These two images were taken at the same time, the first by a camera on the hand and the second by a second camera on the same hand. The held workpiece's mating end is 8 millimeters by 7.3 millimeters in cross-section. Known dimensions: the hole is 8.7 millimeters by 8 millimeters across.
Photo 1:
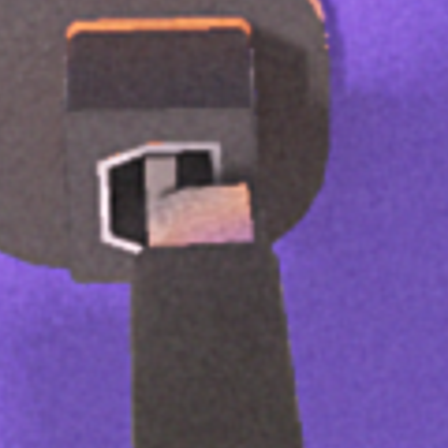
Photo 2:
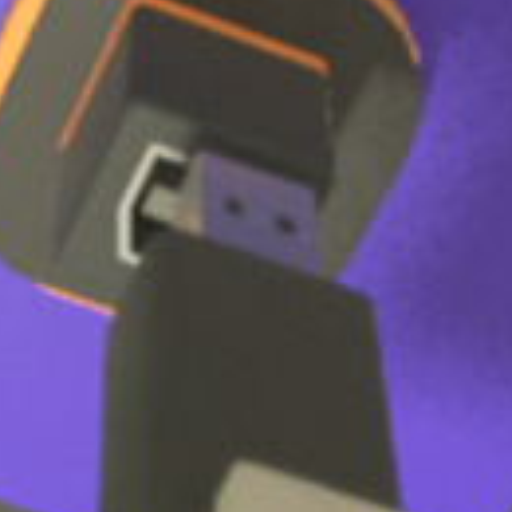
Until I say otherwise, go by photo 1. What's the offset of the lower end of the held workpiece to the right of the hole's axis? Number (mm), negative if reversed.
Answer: 3
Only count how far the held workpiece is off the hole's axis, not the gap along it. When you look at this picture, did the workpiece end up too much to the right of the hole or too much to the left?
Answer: right
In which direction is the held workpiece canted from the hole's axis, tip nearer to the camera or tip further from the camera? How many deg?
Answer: 0°
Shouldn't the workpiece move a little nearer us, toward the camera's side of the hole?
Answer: Yes
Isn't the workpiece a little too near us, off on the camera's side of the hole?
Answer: No
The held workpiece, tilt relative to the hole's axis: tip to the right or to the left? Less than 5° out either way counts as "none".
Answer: none
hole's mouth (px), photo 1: [161, 200]
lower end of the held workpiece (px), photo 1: [199, 232]
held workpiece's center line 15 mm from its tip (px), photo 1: [208, 355]
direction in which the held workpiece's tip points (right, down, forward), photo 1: [0.00, -0.40, 0.92]
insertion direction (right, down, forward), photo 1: [0.02, -0.40, 0.92]
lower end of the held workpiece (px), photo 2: [234, 212]
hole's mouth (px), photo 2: [192, 222]
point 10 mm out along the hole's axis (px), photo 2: [192, 312]
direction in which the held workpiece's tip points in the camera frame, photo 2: [0.01, -0.38, 0.93]
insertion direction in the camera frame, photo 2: [0.02, -0.40, 0.92]
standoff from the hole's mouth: 2 mm
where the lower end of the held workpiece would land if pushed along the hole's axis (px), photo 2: [234, 199]
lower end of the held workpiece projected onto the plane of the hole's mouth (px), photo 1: [198, 220]
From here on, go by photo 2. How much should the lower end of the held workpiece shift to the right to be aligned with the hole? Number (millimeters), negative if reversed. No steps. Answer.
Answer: -3
